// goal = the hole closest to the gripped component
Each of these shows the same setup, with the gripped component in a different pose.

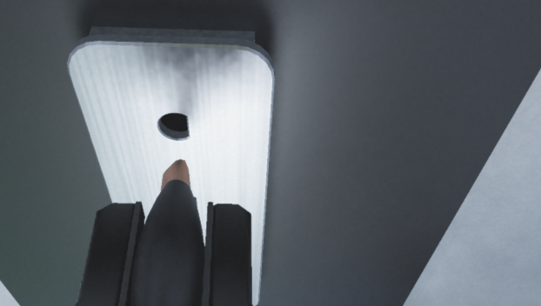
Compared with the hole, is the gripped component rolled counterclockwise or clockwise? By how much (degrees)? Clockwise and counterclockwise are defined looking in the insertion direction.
0°

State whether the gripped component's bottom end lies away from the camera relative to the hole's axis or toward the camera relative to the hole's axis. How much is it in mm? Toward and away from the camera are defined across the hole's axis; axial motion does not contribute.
Away, 3.1 mm

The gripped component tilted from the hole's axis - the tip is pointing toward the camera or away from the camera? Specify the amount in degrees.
Away, 1°

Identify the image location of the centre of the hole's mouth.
(176,127)

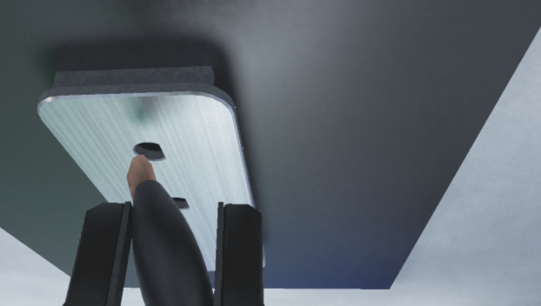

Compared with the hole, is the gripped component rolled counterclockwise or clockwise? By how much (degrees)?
Clockwise, 7°

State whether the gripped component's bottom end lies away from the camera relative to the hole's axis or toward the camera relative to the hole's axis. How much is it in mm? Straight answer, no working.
Toward, 5.6 mm

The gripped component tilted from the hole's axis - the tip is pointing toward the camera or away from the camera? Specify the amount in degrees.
Away, 8°

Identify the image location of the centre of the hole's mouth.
(151,152)

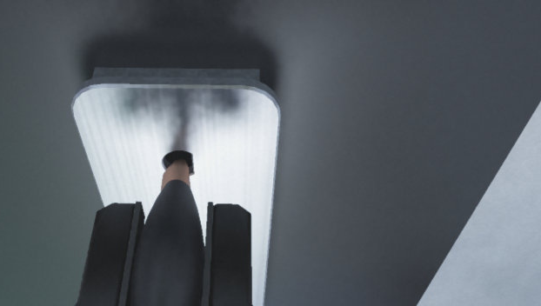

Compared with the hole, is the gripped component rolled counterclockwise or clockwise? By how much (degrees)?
0°

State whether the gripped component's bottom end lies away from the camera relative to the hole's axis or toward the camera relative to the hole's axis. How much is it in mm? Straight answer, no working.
0.0 mm

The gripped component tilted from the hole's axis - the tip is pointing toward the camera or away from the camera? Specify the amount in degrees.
0°

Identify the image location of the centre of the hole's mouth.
(181,164)

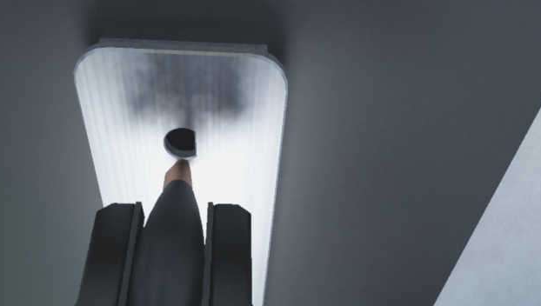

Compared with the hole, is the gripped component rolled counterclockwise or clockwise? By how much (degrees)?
Counterclockwise, 2°

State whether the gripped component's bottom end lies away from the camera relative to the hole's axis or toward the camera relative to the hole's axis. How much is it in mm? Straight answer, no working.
Away, 4.4 mm

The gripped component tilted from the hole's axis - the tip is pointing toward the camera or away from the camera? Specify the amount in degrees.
Toward, 7°

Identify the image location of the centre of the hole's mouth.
(183,144)

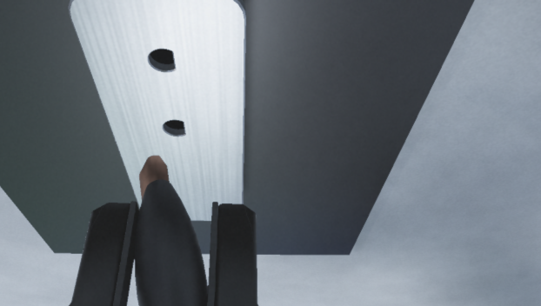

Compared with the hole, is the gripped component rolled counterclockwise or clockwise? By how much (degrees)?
Clockwise, 8°

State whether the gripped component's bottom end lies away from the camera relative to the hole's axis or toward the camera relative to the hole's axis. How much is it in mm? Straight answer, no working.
Toward, 5.2 mm

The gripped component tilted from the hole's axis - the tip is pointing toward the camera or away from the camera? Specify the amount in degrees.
Away, 4°

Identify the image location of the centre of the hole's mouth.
(164,60)

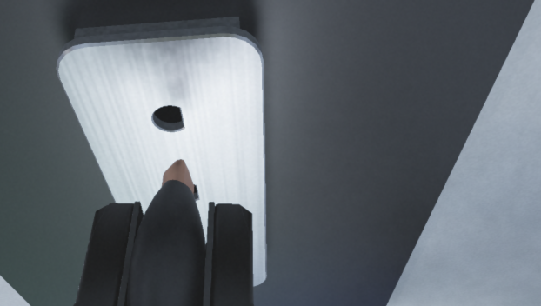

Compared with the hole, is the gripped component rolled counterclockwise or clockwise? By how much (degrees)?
Counterclockwise, 11°

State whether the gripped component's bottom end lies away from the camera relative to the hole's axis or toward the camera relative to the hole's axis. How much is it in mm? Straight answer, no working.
Away, 3.2 mm

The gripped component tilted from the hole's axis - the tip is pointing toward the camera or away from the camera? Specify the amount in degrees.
Away, 4°

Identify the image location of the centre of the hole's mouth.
(171,119)
